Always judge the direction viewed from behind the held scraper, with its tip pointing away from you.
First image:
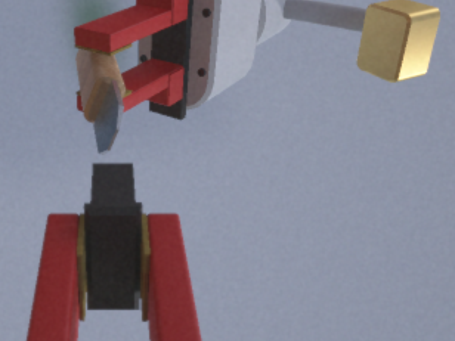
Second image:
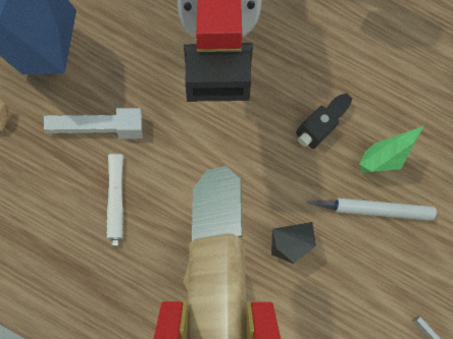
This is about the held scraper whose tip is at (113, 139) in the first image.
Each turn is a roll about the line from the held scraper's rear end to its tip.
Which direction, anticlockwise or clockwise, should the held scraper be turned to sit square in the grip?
clockwise
